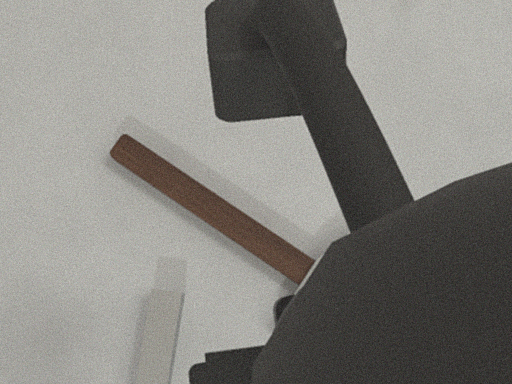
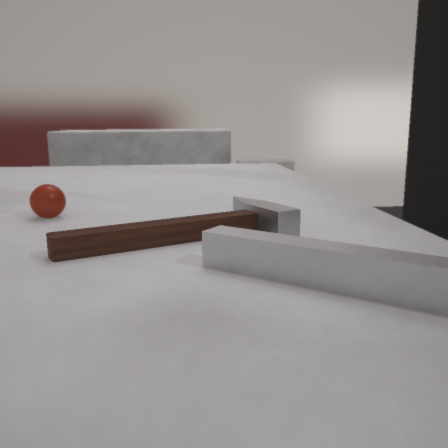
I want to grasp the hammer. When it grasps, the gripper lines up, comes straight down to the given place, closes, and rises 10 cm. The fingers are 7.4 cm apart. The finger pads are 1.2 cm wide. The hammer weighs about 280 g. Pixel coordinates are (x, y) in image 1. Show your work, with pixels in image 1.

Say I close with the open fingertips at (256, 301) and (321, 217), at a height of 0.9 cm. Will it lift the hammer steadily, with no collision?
Way in: clear.
The fingers overlap it by 0.7 cm from their tips.
Width at the pads: 1.9 cm
Once gripped, the pads press on it head-on.
Weight: about 280 g
Center of mass: (306, 276), 1.7 cm horizontally from the middle of where it's gripped
The pads can hold that.
Answer: Yes
